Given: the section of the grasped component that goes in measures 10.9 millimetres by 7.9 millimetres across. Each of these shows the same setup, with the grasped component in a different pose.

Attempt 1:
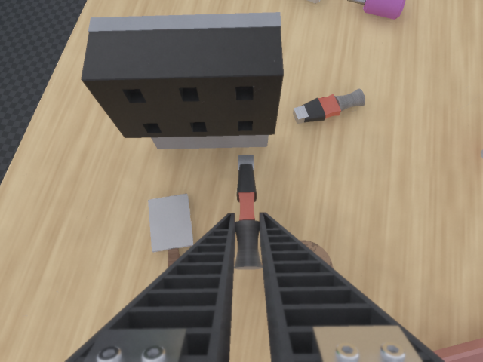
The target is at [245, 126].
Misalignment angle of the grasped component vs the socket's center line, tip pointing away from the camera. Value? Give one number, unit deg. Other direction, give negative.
0
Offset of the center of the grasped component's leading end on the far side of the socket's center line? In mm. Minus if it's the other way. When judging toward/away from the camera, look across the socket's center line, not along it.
0.0

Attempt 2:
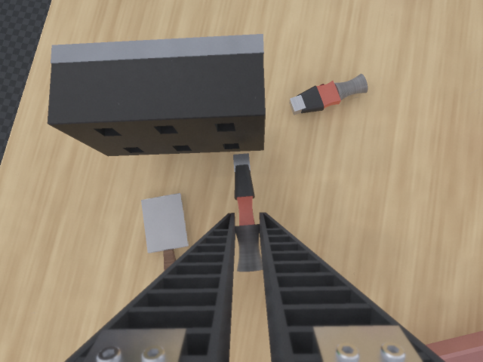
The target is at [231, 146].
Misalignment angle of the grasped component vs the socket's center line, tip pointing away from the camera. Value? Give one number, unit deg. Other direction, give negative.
-2
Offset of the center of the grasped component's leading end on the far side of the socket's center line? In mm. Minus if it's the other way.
-2.3

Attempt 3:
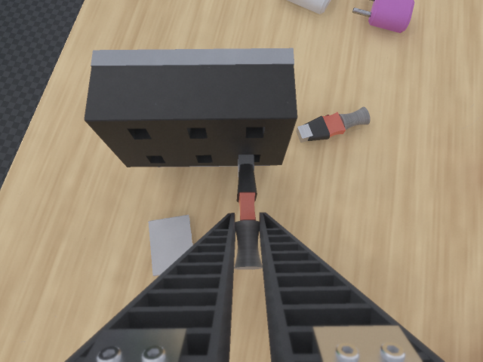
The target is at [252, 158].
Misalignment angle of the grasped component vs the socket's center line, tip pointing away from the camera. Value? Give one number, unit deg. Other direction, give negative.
2
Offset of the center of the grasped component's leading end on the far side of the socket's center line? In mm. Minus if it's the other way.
-0.8

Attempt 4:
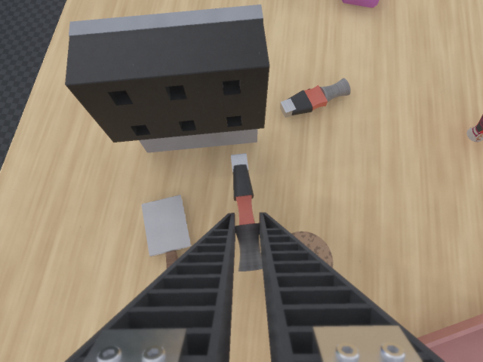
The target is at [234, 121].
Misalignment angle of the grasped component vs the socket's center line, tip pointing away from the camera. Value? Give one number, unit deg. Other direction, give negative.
-10
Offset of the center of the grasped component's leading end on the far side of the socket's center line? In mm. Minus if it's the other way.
-4.6

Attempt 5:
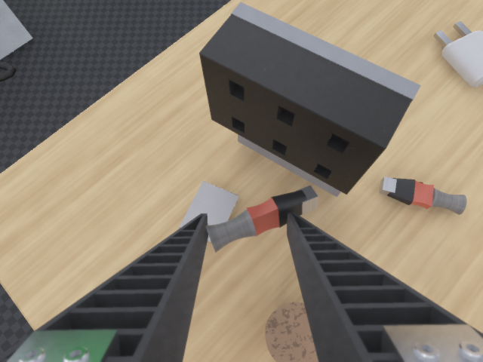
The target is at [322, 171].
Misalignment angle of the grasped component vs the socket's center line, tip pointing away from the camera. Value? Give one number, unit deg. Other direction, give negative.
1
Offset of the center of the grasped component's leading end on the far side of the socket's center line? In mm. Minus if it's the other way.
3.7

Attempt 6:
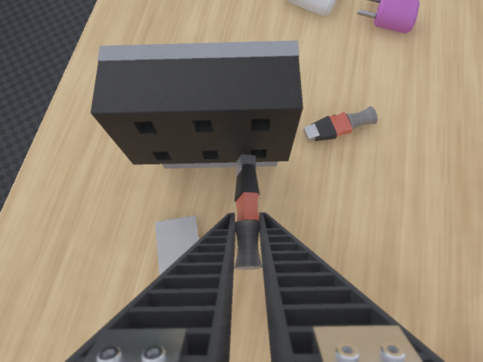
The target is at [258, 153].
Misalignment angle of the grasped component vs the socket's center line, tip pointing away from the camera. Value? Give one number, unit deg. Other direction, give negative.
0
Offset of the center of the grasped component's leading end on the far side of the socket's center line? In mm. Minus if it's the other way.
1.0

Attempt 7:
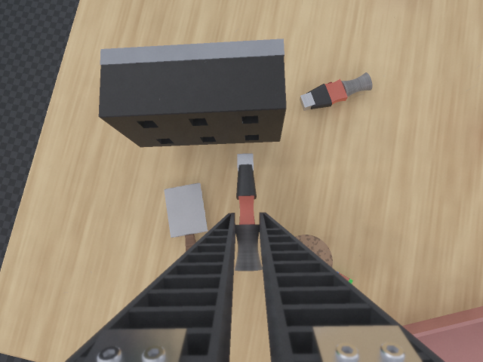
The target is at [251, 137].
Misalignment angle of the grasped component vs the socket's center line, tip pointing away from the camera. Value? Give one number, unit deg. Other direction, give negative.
0
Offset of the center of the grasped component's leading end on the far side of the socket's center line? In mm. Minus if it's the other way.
-22.6

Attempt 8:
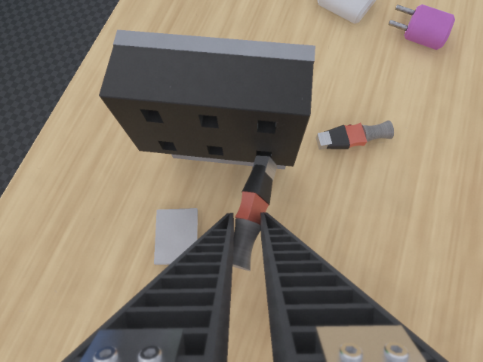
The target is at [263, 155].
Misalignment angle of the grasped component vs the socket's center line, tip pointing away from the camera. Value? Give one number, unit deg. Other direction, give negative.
-1
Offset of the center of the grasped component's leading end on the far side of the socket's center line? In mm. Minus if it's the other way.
1.9
